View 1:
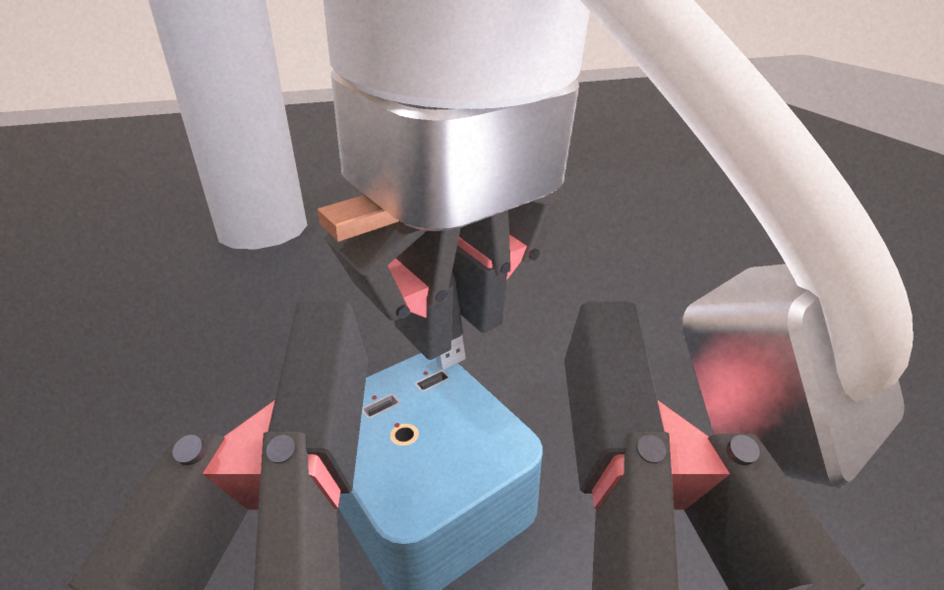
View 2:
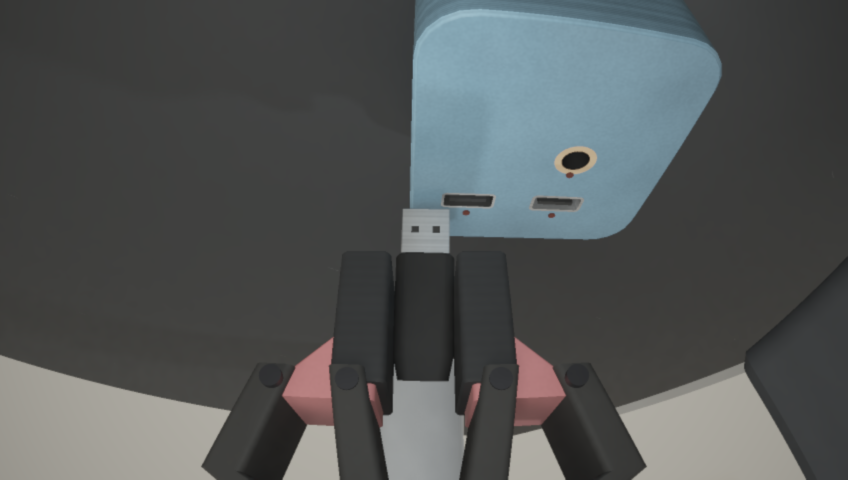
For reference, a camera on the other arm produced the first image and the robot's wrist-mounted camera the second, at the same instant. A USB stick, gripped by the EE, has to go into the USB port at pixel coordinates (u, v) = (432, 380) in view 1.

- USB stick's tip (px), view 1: (451, 363)
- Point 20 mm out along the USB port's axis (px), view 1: (429, 342)
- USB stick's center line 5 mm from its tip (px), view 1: (449, 352)
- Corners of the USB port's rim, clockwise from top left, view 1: (416, 383), (442, 371), (448, 377), (422, 390)
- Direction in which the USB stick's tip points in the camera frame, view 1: [0.13, 0.91, 0.39]
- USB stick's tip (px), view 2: (426, 211)
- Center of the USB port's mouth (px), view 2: (468, 200)
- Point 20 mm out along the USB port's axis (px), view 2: (471, 269)
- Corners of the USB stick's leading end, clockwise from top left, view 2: (402, 207), (449, 208), (448, 215), (403, 214)
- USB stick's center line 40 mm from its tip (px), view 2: (423, 369)
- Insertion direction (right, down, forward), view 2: [0.01, -0.86, 0.51]
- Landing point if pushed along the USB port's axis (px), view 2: (426, 203)
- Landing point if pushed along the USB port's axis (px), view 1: (451, 367)
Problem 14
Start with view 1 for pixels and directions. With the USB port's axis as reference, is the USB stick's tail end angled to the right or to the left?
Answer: Left
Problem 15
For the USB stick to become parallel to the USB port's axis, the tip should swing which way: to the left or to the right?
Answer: Left
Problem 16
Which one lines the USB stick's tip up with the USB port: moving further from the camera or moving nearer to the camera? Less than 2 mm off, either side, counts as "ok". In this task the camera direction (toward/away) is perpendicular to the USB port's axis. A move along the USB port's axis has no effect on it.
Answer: Nearer
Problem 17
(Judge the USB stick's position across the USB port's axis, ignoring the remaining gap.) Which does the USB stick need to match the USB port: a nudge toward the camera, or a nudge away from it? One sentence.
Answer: It needs a nudge toward the camera.
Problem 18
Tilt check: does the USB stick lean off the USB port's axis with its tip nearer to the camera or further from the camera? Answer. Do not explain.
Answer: Nearer
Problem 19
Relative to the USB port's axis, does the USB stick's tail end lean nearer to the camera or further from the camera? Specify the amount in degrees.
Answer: Further, 10 degrees
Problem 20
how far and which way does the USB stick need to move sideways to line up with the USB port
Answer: 8.3 mm left
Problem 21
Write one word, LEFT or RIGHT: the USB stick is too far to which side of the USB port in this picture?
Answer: RIGHT
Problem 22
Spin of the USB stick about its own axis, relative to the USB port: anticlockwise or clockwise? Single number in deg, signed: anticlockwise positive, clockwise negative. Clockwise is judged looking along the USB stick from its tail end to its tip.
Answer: +2
